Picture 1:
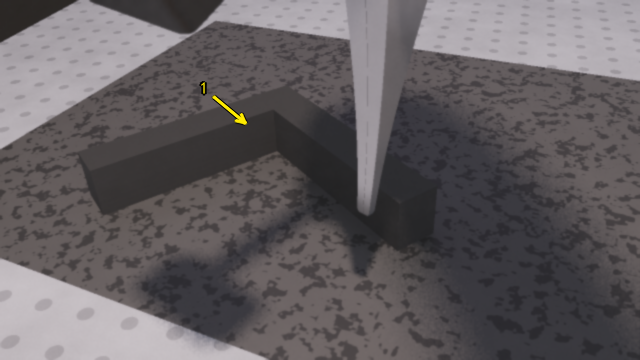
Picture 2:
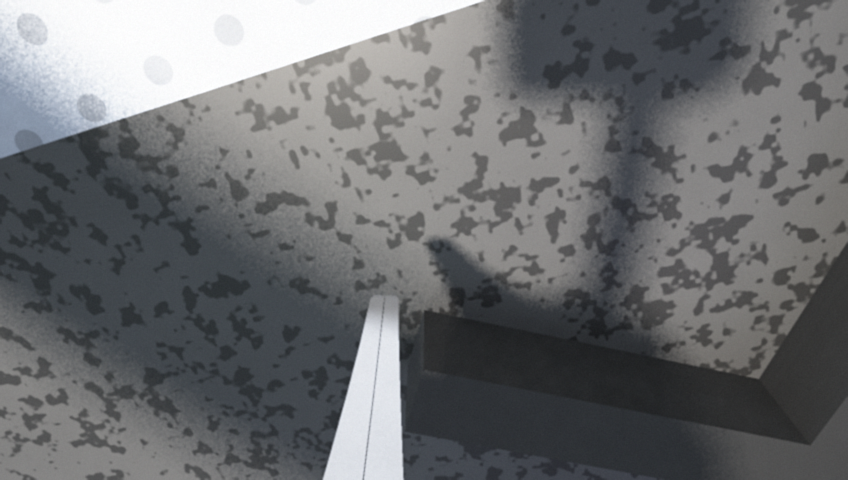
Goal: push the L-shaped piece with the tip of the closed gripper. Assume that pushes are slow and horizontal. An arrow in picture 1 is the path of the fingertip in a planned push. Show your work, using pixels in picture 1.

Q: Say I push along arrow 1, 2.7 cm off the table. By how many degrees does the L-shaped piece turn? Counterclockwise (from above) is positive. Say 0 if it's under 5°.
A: Center of mass: (267, 154)
Path: (214, 97) to (245, 122)
Looking along the push, its line passes 0.1 cm left of the center of mass.
That leaves almost no lever to turn it.
Answer: 0
